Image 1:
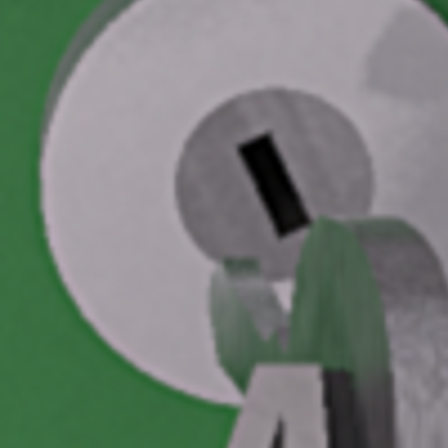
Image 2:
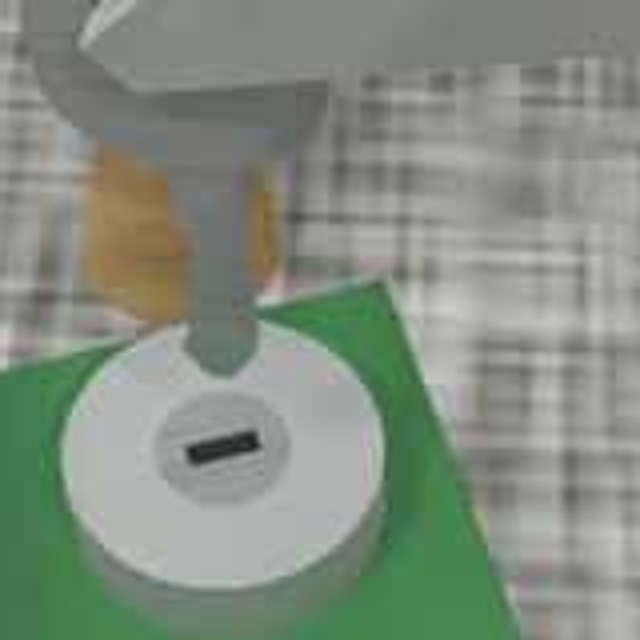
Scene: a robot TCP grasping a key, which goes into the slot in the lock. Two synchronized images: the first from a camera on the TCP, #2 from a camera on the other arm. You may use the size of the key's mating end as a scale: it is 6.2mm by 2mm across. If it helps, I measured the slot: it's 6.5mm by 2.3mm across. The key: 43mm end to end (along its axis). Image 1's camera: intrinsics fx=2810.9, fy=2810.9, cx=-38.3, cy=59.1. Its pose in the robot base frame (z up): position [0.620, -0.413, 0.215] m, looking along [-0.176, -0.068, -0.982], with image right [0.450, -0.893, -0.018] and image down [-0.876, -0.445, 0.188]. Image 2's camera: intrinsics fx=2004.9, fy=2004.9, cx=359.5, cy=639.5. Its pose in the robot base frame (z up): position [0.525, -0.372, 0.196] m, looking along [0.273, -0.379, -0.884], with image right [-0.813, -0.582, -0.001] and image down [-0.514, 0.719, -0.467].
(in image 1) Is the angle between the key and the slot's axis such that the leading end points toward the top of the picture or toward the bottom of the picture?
Down
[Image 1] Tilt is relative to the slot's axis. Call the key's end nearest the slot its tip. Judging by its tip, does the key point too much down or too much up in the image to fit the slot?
down
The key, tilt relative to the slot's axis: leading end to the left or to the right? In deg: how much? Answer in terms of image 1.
Left, 7°
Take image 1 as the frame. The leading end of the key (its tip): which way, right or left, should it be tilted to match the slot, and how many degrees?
Right, 7°
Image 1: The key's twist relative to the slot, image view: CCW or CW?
CW
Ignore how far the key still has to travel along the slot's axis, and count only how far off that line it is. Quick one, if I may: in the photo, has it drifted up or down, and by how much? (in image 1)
Down, 1.9 mm
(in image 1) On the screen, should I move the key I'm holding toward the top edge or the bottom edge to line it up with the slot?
top
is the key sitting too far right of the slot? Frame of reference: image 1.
no
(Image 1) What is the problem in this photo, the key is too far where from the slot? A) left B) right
A
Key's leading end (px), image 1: (227, 295)
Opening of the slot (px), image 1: (274, 185)
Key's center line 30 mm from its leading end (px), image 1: (356, 443)
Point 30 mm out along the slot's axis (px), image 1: (327, 322)
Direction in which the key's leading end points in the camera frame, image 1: [-0.10, -0.14, 0.99]
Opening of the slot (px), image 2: (223, 448)
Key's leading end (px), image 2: (222, 368)
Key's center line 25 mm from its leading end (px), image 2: (190, 121)
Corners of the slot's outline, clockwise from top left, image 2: (184, 446), (255, 429), (262, 449), (190, 467)
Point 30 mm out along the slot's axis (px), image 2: (198, 228)
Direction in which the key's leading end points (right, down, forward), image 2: [0.03, 0.57, 0.82]
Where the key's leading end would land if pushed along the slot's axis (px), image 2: (235, 491)
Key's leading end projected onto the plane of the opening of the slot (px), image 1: (204, 214)
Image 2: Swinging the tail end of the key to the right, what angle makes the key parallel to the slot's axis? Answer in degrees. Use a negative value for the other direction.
1
